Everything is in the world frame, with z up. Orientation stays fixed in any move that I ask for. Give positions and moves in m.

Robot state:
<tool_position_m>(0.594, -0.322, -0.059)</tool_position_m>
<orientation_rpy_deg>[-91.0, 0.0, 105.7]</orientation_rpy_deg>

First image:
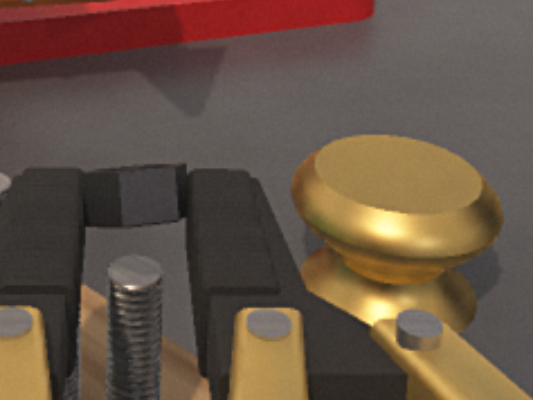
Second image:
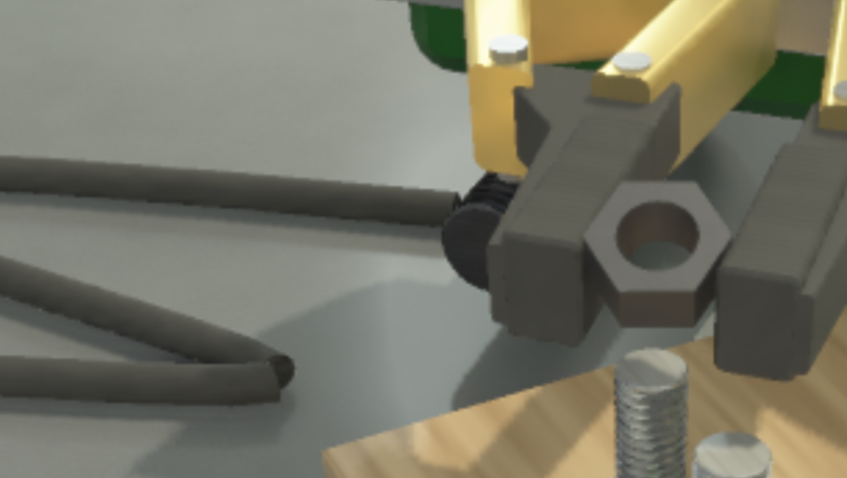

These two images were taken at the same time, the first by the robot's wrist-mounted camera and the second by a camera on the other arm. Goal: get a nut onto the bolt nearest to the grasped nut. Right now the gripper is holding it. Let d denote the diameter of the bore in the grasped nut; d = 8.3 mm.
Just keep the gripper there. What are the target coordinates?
(0.594, -0.322, -0.059)
